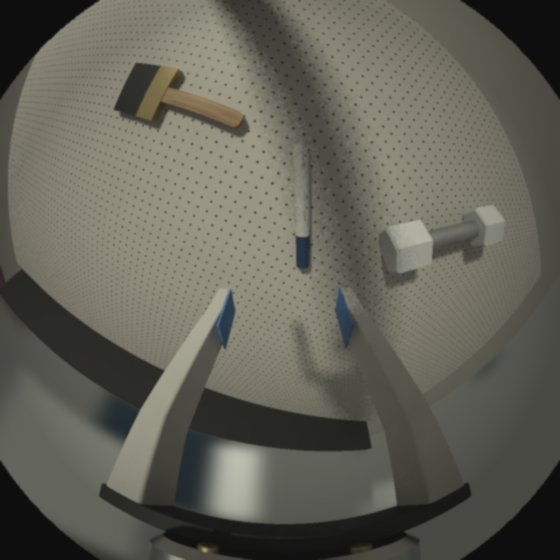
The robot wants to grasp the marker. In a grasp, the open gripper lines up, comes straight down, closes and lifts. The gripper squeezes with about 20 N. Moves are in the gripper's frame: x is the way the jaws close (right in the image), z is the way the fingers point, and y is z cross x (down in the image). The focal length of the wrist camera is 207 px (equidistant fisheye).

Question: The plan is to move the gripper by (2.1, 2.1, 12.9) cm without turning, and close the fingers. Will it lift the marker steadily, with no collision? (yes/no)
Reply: yes

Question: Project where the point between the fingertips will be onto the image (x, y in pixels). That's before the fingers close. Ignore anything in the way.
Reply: (302, 245)
